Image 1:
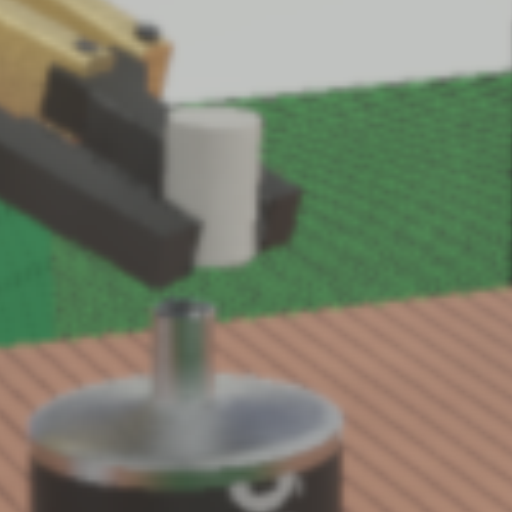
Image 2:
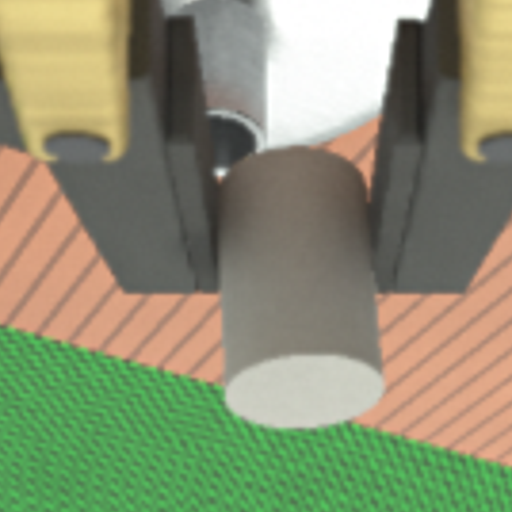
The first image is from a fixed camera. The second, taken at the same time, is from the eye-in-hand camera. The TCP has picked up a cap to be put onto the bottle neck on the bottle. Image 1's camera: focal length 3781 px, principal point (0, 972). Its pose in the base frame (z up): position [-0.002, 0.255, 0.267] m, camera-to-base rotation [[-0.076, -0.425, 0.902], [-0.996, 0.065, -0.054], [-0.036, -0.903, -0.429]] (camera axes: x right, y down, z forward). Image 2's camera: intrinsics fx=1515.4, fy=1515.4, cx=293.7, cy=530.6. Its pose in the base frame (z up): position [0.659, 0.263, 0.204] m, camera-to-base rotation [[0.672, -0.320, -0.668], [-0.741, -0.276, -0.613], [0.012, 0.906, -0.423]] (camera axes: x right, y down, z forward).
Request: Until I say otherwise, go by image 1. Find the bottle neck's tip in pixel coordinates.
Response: (182, 307)
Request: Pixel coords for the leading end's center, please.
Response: (206, 255)
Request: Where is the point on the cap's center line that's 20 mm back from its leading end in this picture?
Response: (214, 127)
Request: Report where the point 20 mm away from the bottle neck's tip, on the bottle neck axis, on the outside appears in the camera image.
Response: (180, 179)
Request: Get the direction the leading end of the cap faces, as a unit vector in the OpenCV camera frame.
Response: [-0.03, 0.90, 0.43]
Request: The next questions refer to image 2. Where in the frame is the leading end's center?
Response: (290, 189)
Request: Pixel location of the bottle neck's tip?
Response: (215, 143)
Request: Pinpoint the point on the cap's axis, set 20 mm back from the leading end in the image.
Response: (303, 378)
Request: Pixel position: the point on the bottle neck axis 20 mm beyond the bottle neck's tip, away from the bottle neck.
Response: (213, 318)
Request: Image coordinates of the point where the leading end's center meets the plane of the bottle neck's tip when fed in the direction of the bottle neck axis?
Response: (290, 134)
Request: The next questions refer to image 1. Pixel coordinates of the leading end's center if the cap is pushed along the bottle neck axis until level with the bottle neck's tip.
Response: (207, 296)
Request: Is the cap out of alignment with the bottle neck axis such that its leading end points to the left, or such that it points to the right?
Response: left
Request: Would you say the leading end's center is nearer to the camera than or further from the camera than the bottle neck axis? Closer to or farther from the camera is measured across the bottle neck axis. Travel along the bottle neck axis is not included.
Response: further
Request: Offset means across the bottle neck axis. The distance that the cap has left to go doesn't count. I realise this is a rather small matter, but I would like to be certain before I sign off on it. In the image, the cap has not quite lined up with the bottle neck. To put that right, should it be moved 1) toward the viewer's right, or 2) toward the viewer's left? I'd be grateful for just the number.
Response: 2
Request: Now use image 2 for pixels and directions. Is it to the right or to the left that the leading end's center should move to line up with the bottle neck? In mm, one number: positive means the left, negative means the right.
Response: 7.2
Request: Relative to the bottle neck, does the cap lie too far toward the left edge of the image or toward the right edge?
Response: It lies too far toward the right edge.
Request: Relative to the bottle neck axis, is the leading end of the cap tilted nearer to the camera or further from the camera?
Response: nearer
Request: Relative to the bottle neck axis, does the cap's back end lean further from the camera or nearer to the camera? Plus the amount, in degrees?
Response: further, 3.0 degrees
